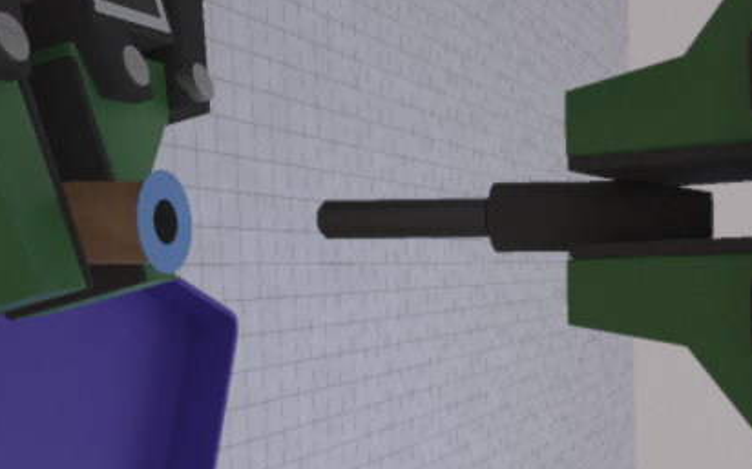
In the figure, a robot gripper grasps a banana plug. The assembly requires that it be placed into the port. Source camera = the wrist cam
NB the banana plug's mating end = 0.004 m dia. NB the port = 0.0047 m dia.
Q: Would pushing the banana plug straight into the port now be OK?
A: Yes. It's lined up and straight, so guide it straight in.
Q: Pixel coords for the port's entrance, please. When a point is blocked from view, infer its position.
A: [165, 222]
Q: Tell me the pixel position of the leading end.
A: [321, 219]
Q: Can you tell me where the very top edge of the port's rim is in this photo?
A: [163, 198]
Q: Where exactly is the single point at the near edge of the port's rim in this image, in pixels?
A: [153, 222]
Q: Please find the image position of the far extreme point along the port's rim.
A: [177, 221]
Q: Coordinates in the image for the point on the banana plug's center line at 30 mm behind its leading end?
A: [614, 216]
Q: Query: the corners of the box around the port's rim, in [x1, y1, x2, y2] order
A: [153, 198, 177, 244]
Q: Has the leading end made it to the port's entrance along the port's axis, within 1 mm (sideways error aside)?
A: No
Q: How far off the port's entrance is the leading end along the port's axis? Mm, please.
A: 16.4 mm
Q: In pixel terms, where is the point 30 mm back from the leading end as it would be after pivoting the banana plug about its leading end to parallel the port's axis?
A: [614, 216]
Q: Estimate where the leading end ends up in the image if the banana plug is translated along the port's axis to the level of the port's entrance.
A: [165, 222]
